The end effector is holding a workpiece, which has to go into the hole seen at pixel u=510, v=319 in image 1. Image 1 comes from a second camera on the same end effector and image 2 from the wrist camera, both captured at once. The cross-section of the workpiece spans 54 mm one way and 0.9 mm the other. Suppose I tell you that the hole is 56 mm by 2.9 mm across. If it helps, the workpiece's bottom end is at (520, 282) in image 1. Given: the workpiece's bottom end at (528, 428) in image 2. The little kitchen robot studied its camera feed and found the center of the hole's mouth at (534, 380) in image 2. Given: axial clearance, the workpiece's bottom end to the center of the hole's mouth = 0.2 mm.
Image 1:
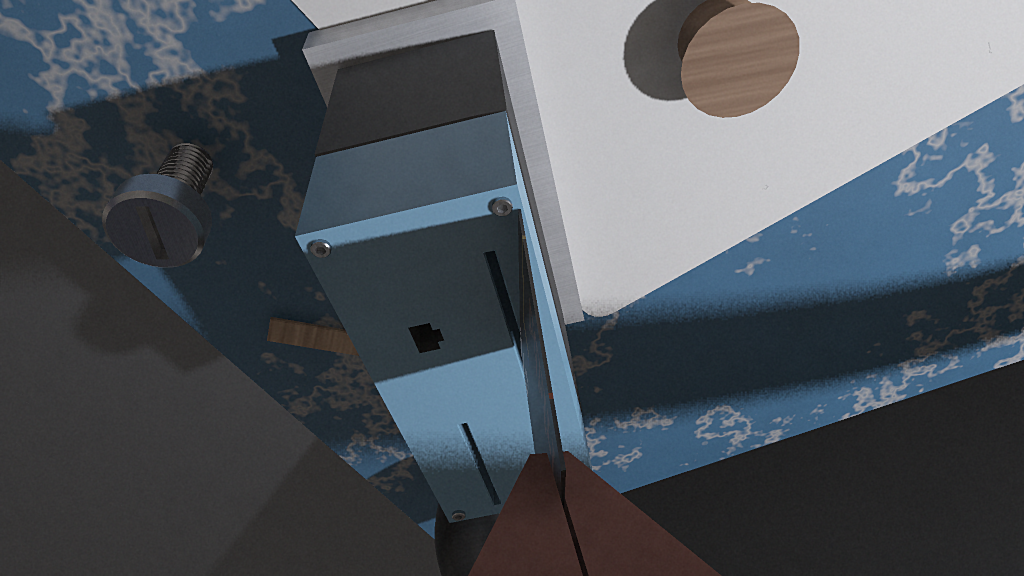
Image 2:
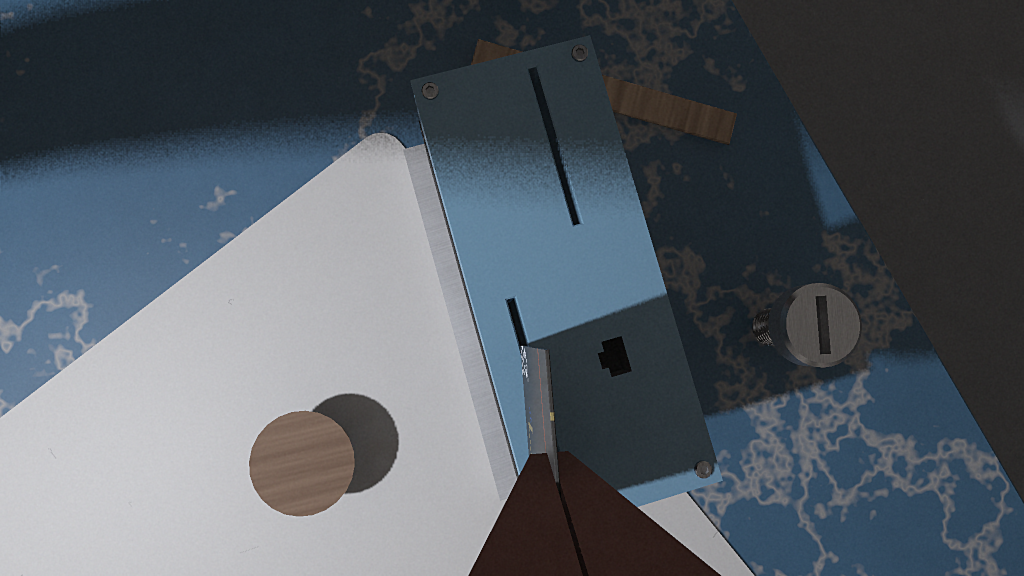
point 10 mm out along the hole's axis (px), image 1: (513, 341)
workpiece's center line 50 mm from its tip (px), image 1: (539, 411)
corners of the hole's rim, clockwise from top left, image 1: (485, 253), (494, 251), (532, 375), (524, 377)
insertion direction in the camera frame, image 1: [-0.08, -0.64, 0.76]
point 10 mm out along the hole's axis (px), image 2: (536, 382)
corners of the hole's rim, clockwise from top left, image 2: (506, 299), (515, 297), (562, 462), (553, 465)
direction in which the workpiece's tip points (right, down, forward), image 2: [-0.05, 0.08, 1.00]
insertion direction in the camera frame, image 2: [-0.06, 0.08, 0.99]
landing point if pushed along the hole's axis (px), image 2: (527, 428)
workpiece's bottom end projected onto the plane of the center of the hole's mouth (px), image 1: (520, 282)
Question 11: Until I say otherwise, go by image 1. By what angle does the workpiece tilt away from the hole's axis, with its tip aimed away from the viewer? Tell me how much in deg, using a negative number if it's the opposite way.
0
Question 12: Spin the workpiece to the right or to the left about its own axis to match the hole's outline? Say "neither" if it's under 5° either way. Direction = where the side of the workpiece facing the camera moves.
left
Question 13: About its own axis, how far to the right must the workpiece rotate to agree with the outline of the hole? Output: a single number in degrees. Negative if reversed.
-11
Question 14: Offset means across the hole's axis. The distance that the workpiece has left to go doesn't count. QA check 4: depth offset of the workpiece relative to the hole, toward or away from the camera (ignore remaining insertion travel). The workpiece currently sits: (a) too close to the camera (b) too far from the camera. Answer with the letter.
a
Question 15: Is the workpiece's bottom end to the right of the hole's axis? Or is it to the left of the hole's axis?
right
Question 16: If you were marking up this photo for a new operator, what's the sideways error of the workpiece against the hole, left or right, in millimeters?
Right, 4.4 mm
